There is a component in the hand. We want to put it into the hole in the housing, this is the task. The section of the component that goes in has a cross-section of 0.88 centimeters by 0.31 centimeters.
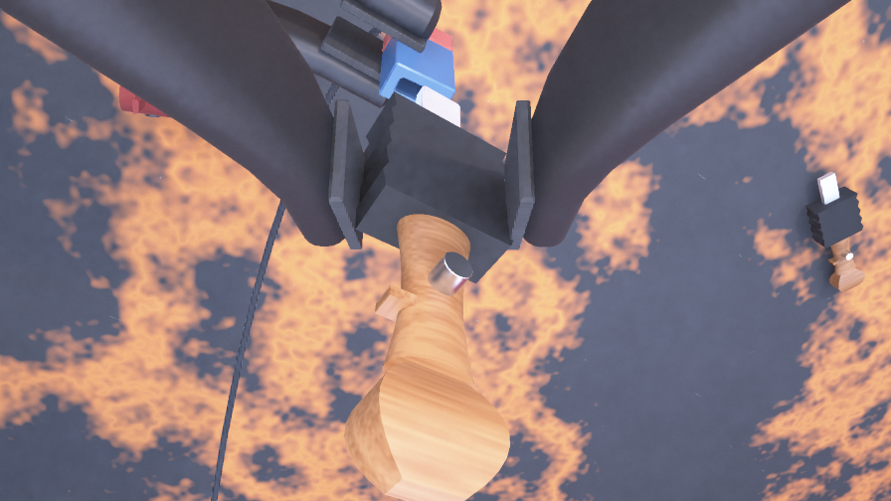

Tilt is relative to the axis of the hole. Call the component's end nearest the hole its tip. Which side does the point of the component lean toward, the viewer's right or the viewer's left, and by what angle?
The viewer's right, 2°
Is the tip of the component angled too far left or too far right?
Too far right
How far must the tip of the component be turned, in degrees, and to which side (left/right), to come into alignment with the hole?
2 degrees, left
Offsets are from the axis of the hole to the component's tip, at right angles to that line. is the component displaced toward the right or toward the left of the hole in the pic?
toward the right
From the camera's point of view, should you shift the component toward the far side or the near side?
The far side
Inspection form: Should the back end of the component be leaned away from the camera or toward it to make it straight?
The back end should be leaned 4° away from the camera.
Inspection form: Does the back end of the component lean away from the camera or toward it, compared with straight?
The back end leans 4° toward the camera.
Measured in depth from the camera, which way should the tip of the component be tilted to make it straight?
Toward the camera
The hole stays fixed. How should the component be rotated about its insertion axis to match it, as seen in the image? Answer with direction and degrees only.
counterclockwise 3 degrees
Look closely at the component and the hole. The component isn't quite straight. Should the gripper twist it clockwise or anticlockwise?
anticlockwise
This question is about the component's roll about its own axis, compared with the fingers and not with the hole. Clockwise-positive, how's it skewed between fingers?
+32°
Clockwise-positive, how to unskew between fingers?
-32°
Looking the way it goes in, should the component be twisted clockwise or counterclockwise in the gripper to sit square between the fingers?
It should be twisted counterclockwise in the gripper.
